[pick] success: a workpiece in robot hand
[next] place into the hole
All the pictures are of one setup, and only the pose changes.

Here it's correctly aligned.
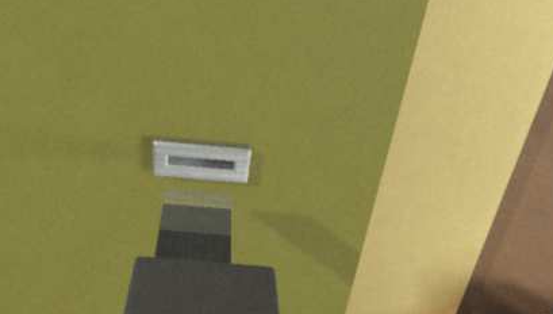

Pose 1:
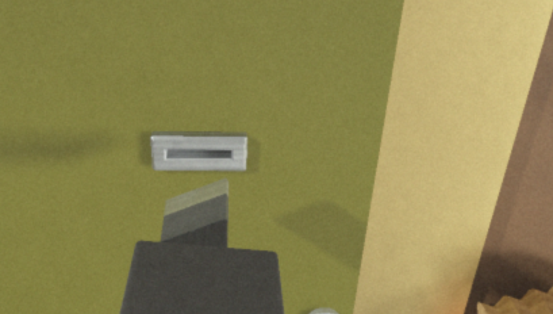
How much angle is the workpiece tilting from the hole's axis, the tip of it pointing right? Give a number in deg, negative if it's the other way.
0

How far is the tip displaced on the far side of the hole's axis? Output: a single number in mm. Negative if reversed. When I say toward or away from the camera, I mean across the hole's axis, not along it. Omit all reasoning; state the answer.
-0.1

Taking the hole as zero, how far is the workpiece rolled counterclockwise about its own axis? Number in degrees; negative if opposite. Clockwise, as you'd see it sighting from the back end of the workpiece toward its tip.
24
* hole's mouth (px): (198, 155)

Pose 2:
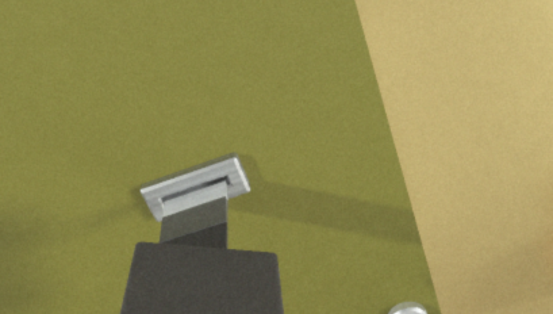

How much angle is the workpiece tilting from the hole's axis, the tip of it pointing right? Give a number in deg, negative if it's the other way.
0

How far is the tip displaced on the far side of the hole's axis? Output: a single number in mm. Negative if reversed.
0.0

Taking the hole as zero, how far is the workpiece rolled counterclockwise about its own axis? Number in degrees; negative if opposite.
0
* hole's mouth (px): (195, 192)

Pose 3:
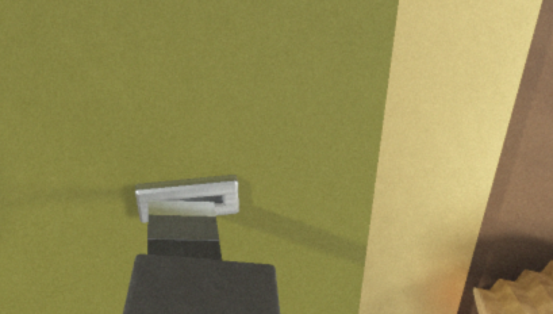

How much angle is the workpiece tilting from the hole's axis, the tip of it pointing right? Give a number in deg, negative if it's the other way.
0

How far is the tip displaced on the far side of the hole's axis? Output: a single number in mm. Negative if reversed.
-1.2

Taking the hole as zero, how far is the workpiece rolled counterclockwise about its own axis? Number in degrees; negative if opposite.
-8
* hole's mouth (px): (188, 203)

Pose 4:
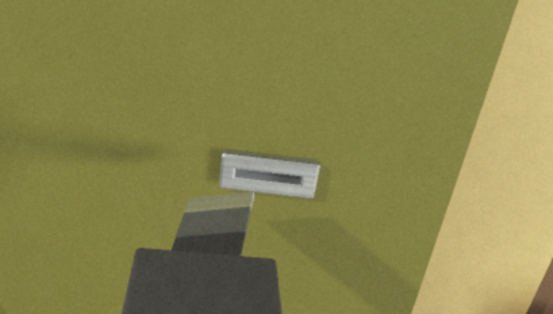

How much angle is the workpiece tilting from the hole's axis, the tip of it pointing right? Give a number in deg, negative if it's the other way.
4

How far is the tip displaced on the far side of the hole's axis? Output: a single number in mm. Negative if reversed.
-0.5

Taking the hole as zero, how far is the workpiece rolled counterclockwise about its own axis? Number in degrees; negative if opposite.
17
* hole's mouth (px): (268, 177)

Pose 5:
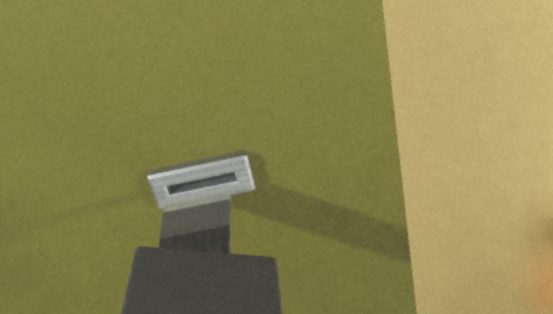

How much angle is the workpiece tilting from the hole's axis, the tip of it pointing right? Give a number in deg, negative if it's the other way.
0

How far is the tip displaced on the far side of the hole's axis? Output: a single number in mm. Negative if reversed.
0.1

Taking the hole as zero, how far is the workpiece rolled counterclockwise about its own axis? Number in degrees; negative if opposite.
0
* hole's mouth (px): (201, 184)

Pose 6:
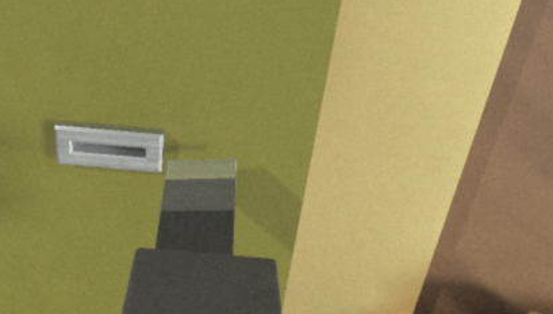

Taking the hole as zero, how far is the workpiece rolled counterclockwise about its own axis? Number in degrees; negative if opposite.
9
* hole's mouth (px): (108, 150)

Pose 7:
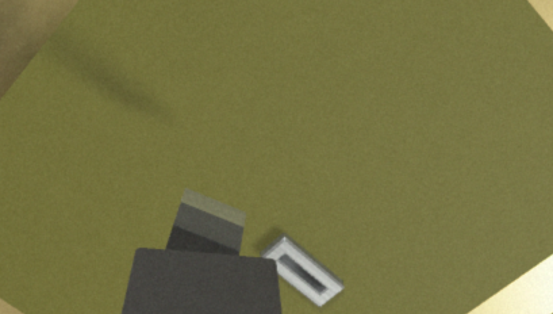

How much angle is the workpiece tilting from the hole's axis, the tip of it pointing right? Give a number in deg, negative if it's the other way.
6

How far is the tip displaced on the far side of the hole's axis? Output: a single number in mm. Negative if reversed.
-20.1

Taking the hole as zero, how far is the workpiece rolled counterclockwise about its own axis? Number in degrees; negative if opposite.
21
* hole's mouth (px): (302, 274)
